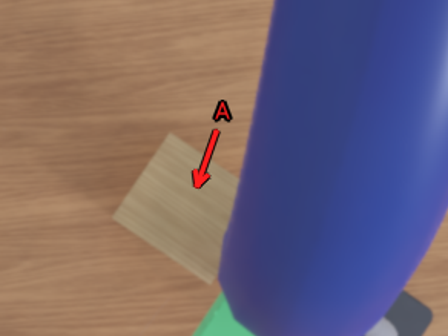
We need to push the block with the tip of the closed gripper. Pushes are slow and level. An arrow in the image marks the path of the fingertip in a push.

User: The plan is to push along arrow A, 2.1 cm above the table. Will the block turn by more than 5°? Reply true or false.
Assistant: false

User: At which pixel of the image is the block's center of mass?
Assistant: (189, 209)

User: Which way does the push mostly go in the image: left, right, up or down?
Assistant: down

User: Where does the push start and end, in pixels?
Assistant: From (216, 131) to (197, 185)
